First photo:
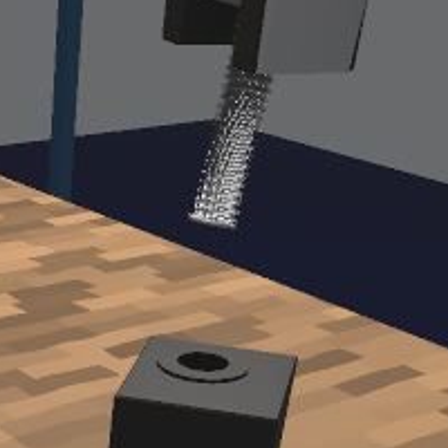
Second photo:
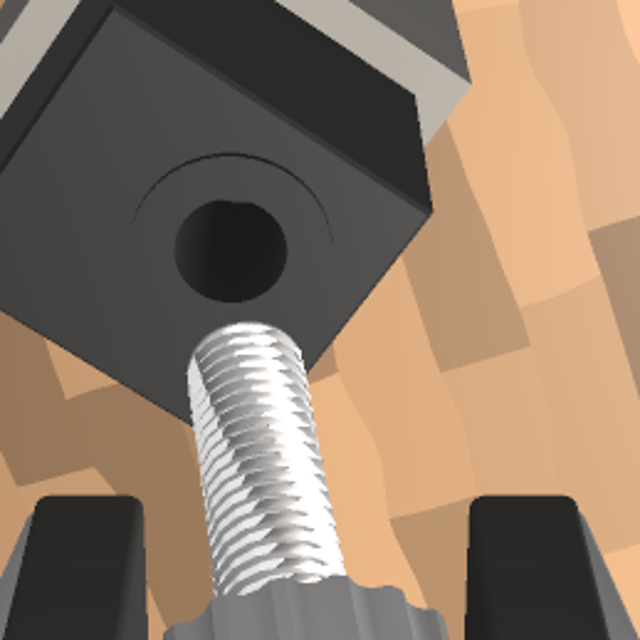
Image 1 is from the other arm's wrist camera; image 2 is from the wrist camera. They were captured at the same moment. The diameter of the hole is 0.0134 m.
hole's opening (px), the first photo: [203, 361]
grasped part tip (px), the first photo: [211, 224]
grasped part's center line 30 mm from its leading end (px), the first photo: [248, 80]
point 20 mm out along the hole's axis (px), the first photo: [215, 280]
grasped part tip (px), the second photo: [244, 364]
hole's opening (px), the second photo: [230, 251]
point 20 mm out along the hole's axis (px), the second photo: [224, 326]
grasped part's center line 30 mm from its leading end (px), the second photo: [278, 575]
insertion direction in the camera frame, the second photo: [0.00, -0.39, 0.92]
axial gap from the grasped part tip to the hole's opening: 32.3 mm
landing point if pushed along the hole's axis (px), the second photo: [252, 237]
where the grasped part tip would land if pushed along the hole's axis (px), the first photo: [192, 358]
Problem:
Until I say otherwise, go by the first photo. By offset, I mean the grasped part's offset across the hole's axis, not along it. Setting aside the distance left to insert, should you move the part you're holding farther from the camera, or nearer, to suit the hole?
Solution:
Nearer
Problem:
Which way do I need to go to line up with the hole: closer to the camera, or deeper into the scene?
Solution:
Closer to the camera.
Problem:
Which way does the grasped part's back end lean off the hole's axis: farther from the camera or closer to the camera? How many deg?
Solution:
farther, 12°
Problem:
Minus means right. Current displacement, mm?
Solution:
2.8 mm
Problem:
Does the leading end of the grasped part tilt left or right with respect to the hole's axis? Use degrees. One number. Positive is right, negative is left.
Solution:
-7
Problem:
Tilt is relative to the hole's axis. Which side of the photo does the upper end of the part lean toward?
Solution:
The right.
